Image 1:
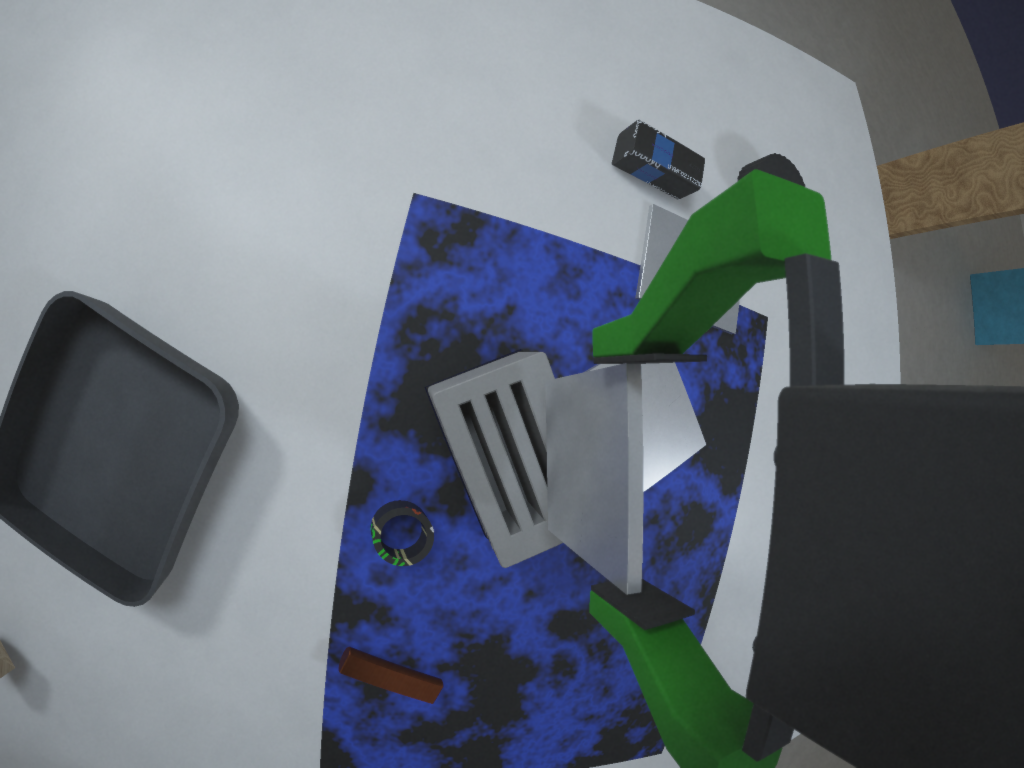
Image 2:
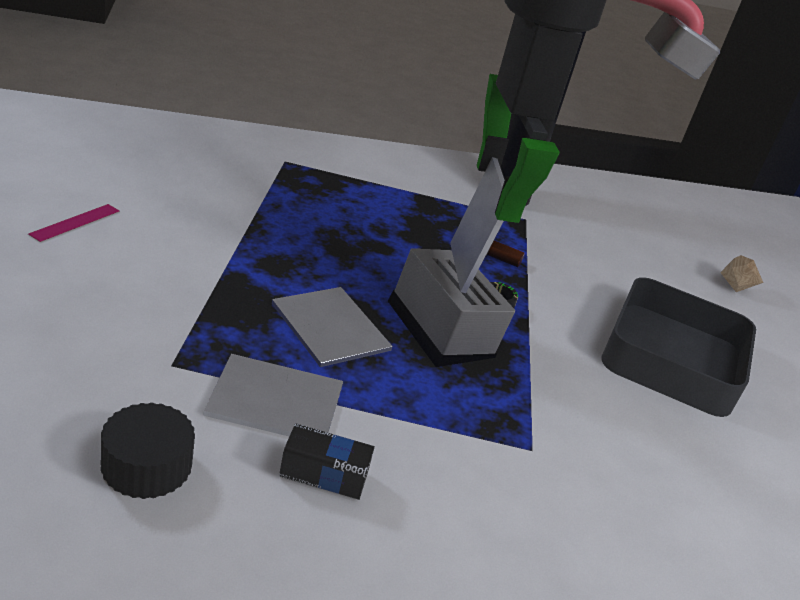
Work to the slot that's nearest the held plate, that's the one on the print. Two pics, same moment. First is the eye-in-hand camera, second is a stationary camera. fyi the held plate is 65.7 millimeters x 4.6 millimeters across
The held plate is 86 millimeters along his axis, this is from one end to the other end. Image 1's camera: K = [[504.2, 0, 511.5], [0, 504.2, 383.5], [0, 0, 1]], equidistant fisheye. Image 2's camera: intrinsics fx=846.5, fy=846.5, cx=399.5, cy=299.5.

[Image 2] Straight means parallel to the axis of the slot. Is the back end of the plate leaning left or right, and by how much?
Right, 3°

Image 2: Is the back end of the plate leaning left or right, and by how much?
Right, 3°

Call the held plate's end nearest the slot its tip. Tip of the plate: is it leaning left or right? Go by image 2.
Left.

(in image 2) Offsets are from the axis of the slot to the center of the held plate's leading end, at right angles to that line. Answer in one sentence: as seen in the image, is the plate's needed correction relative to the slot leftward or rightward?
Its needed correction is rightward.

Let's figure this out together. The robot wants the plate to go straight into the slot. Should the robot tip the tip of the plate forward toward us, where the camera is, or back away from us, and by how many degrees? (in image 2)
Forward toward us, 6 degrees.

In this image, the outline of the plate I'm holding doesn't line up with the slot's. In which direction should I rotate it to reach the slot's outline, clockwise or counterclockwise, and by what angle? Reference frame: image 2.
Counterclockwise, 21°.

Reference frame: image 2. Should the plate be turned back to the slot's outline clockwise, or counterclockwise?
counterclockwise
